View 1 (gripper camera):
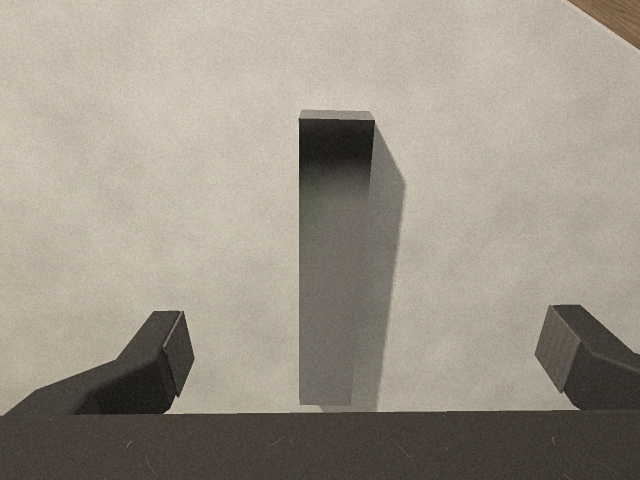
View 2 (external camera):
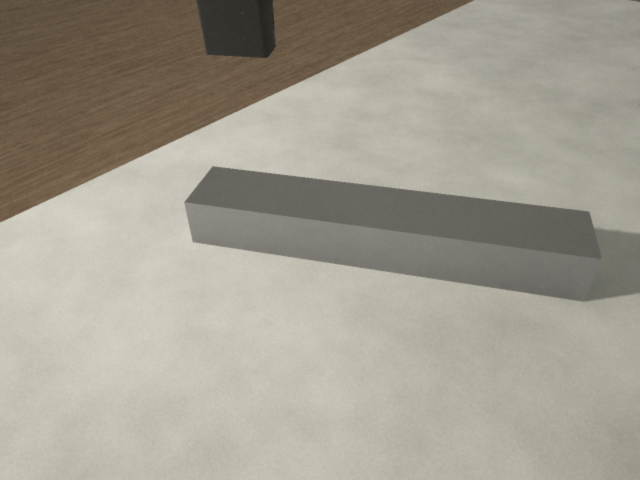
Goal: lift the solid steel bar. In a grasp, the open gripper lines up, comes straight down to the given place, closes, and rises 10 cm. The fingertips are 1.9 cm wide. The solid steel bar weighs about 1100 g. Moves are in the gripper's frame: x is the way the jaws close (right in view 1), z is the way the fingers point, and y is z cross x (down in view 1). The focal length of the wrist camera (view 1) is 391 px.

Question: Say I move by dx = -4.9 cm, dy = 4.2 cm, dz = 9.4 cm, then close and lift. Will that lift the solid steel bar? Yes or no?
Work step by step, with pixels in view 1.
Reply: Open fingertips: (167, 282) and (352, 279)
Their height above the table: 1.3 cm
Way in: a finger hits the solid steel bar at (354, 275).
Answer: No

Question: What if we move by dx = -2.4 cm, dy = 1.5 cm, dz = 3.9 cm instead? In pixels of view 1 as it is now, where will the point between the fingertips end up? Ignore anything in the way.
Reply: (294, 298)

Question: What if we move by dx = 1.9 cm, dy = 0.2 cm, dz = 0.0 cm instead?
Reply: (425, 338)

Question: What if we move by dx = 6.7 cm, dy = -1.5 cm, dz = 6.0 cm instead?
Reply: (513, 205)
